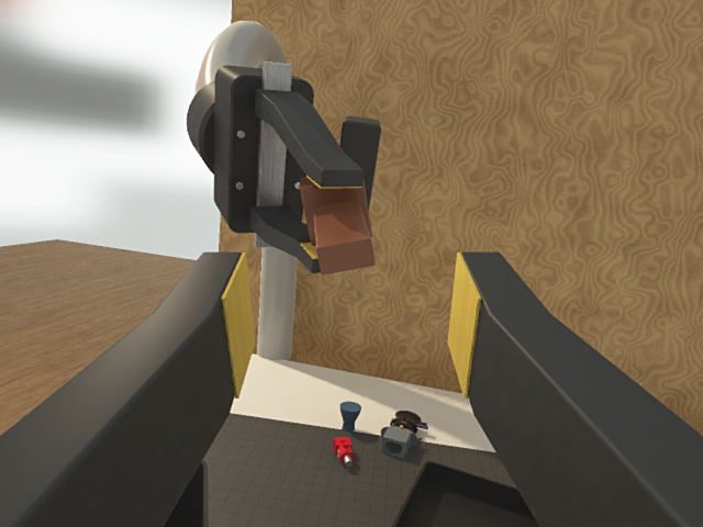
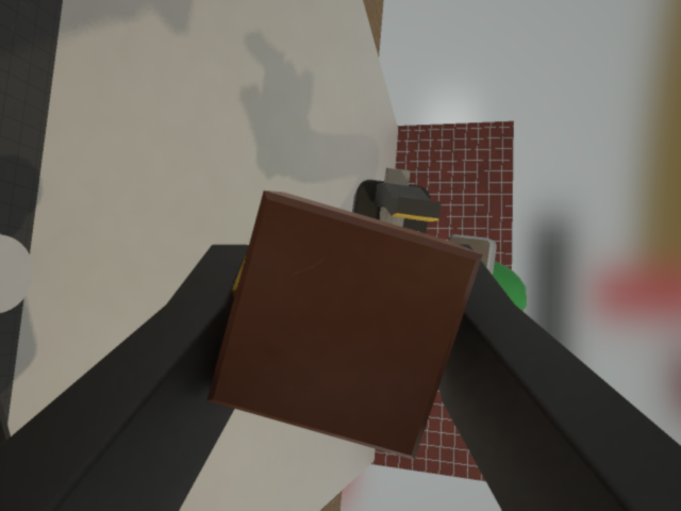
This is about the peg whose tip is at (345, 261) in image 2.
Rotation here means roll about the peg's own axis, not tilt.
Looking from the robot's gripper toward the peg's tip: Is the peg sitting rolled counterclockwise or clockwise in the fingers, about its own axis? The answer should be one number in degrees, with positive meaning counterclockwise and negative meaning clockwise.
-16.3

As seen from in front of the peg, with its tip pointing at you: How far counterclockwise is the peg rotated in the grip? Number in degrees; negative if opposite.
+16.3

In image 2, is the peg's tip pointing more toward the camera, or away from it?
Away

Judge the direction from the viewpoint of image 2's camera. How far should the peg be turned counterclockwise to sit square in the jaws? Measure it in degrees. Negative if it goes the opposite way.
+16.3
